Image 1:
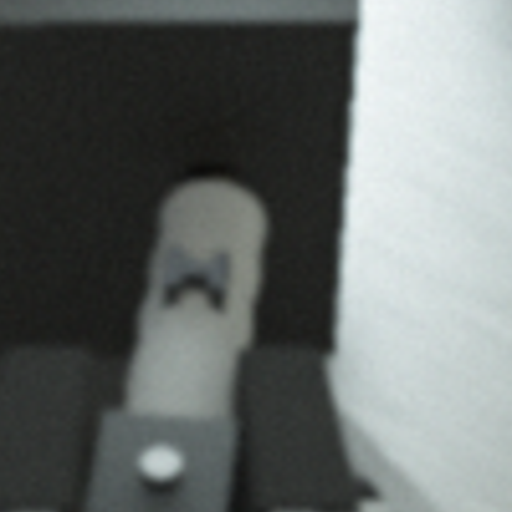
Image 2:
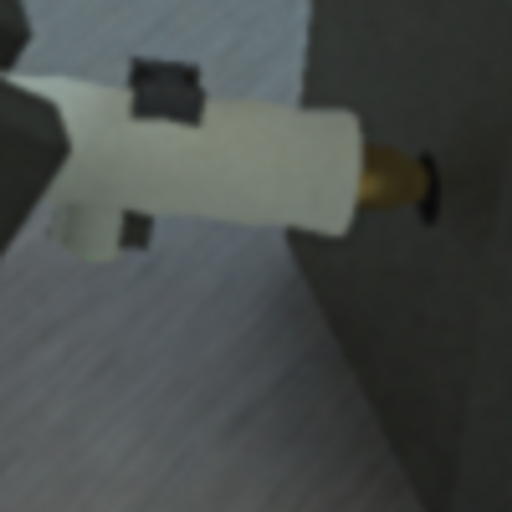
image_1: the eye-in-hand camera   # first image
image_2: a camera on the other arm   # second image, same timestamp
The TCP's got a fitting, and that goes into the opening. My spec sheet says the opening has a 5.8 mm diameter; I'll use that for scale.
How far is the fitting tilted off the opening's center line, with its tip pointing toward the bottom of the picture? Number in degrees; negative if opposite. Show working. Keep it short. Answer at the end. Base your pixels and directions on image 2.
Tip at (422, 183)
20 mm back along its center line: (171, 153)
If it were straight, that would be at (173, 189)
The difference has a component of 36.1 px toward the top of the picture
At about 12.77 px/mm, that's 36.1 / 12.77 = 2.8 mm
Its tail end leans asin(2.8 / 20) = 8° that way, so its tip points toward the bottom of the picture
Final answer: 8
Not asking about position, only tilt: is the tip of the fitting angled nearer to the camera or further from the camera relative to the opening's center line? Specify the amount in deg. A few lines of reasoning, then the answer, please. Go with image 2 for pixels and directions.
If it were straight, the fitting would be seen about 71° from end-on
It's seen about 74° from end-on
Its tail end leans 74 - 71 = 3° further from the camera, so its tip points nearer to the camera
Final answer: nearer, 3°
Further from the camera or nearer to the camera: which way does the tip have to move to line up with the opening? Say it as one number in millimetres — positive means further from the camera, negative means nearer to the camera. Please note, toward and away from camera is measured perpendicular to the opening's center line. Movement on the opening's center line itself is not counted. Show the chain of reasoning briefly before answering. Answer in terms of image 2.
Image 2: tip at (422, 183), opening at (426, 189)
Image 1: tip at (219, 184), opening at (210, 187)
Let g be the gap along the axis, d the offset away from image 2's camera, and s the offset downward in image 2
s ≈ -0.5 mm
In image 2 it looks 0.3 mm out along the axis: 0.94 g + 0.33 d = 0.3
In image 1 it looks 0.9 mm across the axis (right is positive): -0.88 d + 0.47 s = 0.9
Solving: g = 0.8 mm, d = -1.3 mm
Final answer: 1.3
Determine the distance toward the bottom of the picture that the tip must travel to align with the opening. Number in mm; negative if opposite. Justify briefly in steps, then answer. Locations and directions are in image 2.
Tip at (422, 183), opening at (426, 189)
Gap along the axis ≈ 0.8 mm
Pushed straight in, it lands at (431, 182)
Its miss has a component of 6.7 px toward the top of the picture
Scale that way ≈ 12.66 px/mm
Offset = 6.7 / 12.66 = 0.5 mm
Final answer: 0.5
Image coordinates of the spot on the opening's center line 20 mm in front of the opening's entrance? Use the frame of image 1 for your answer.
(214, 333)
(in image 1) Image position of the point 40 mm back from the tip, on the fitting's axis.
(171, 471)
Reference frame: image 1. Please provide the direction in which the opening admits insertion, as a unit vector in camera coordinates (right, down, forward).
[0.00, -0.74, 0.67]
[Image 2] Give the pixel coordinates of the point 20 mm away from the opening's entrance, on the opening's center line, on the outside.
(179, 195)
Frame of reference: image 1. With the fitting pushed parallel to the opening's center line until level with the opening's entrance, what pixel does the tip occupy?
(219, 178)
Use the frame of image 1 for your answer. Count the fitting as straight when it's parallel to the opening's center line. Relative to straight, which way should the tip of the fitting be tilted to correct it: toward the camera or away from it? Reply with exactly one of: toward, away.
toward
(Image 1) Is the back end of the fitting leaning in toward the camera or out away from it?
toward
